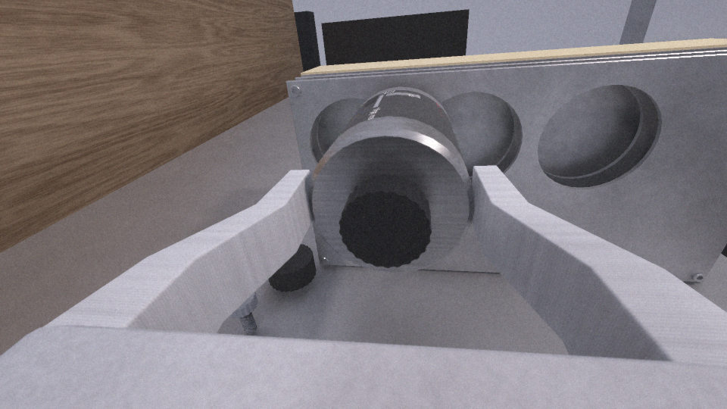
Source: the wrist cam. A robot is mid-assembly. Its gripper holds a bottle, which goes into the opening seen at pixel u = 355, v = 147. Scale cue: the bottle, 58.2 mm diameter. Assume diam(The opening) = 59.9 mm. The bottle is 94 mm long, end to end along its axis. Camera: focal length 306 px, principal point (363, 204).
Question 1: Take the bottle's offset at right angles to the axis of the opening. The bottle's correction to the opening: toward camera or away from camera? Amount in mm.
Away from camera, 18 mm.
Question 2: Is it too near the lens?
Yes
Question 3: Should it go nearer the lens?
No
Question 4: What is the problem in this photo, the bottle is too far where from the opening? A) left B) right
B
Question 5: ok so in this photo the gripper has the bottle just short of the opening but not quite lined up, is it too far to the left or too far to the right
too far to the right
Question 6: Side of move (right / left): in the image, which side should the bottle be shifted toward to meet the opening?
Left
